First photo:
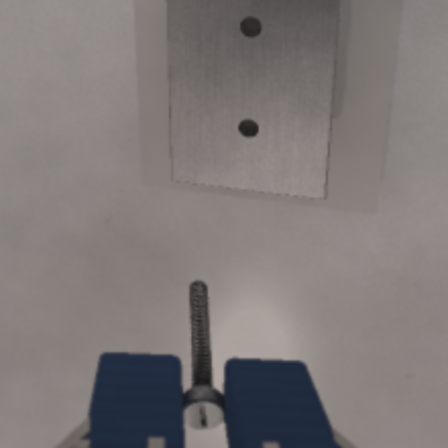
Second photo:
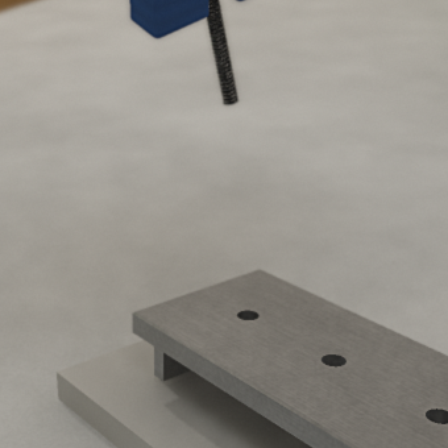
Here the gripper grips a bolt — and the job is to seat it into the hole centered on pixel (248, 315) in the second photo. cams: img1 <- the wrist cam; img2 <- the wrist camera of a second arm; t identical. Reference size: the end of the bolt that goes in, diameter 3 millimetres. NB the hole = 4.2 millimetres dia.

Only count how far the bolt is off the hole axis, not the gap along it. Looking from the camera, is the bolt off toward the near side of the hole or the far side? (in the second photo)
Far side

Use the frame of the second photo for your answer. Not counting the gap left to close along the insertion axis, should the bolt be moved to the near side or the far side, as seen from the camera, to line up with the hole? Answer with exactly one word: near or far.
near

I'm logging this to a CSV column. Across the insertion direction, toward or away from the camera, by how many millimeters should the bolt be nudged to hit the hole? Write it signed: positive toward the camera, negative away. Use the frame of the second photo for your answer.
8.0

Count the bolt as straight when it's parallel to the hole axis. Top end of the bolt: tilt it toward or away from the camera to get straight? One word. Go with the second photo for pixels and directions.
away

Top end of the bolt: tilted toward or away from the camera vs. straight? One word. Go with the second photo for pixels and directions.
toward

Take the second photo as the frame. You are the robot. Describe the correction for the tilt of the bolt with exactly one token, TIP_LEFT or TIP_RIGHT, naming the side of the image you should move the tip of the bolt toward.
TIP_LEFT

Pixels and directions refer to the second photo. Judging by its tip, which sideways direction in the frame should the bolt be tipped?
Left

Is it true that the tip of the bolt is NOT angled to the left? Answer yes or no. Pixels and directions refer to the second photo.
yes

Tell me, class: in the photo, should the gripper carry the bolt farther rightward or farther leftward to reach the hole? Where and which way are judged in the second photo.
It should carry it farther rightward.

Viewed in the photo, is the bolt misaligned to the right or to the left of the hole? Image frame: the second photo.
Left

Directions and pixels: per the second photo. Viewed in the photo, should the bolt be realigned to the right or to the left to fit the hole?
Right
